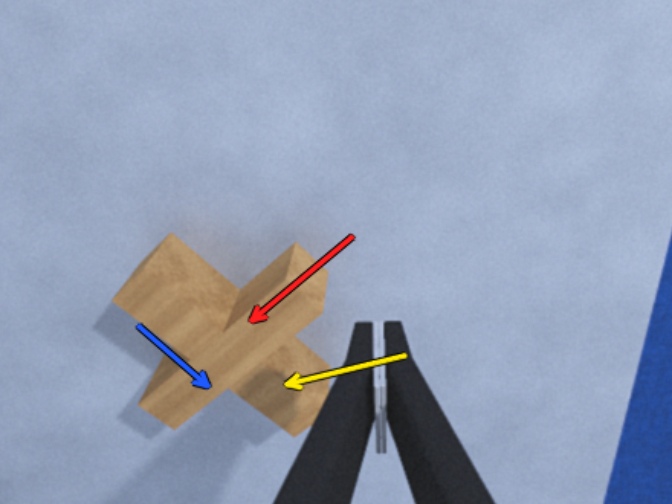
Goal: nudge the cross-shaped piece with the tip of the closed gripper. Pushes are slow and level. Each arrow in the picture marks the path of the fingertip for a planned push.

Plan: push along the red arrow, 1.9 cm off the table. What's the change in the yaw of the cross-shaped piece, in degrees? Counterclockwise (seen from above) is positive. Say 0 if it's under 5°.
0
